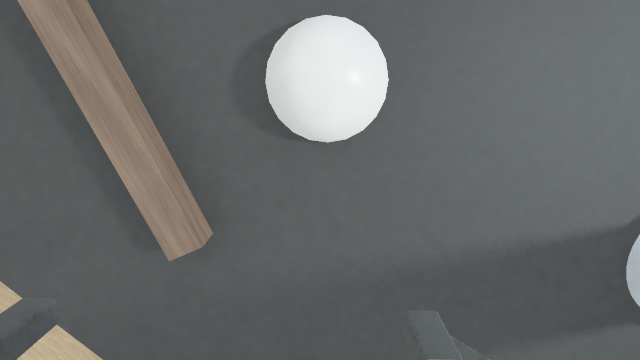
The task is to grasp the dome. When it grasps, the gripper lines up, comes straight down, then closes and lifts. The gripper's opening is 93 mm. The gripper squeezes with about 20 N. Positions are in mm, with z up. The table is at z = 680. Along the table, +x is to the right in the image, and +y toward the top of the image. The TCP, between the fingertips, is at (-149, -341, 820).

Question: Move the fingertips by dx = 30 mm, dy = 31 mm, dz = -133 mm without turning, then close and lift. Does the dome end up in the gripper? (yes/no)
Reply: no

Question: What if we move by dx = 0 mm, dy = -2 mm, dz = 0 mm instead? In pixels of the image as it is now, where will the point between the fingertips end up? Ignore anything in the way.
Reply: (231, 324)

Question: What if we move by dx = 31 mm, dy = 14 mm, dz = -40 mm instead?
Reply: (340, 219)

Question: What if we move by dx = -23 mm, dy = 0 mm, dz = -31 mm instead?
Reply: (187, 264)

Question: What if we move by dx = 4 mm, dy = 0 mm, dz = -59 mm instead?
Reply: (274, 235)
